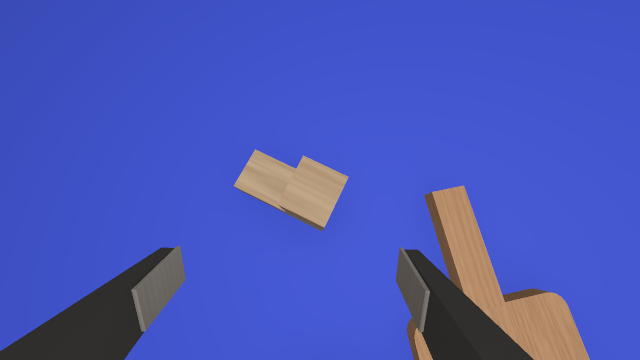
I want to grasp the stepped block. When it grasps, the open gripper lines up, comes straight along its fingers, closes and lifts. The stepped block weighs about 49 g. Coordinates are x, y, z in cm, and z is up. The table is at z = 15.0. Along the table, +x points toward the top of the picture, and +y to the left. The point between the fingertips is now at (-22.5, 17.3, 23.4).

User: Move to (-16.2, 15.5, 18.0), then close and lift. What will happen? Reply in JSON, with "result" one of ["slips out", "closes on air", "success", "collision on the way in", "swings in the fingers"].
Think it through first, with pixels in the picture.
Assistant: Open fingertips: (261, 163) and (392, 164)
Their height above the table: 3.0 cm
Way in: clear.
The fingers overlap it by 3.7 cm from their tips.
Width at the pads: 3.5 cm
Once gripped, the pads press on it about 10° from head-on.
Weight: about 49 g
Center of mass: (299, 193)
The pads can hold that.
Answer: {"result": "success"}

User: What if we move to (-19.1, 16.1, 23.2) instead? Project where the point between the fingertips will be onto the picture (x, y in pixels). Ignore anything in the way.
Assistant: (320, 188)

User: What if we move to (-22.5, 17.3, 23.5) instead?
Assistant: (290, 263)

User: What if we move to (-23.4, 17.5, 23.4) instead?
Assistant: (286, 287)

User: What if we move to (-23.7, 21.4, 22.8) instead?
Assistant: (199, 293)

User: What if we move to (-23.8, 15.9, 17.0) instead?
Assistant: (321, 276)

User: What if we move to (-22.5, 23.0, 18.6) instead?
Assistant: (207, 256)

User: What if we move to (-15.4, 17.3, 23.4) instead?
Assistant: (294, 116)
